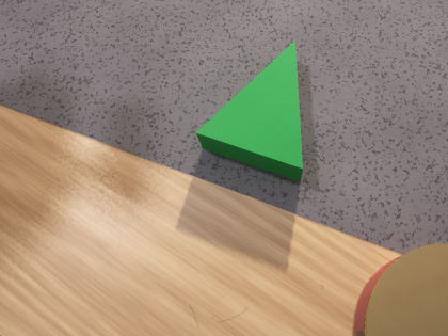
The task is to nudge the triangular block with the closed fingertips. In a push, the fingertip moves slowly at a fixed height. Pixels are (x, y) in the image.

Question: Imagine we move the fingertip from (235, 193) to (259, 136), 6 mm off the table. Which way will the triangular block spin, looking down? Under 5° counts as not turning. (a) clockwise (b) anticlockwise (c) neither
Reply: c

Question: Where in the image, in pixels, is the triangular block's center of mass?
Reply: (266, 118)

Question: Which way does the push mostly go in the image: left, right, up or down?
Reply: up
